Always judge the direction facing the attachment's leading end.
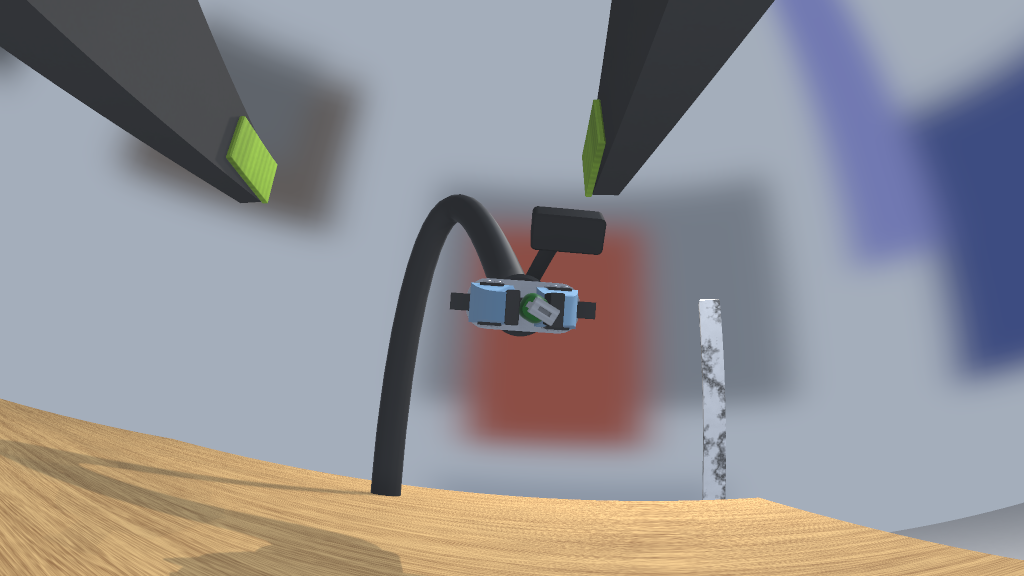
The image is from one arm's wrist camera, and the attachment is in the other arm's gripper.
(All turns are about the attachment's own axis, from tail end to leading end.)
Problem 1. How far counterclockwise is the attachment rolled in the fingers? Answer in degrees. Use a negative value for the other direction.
-28
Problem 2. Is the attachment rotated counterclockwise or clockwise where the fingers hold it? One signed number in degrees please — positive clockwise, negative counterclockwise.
28
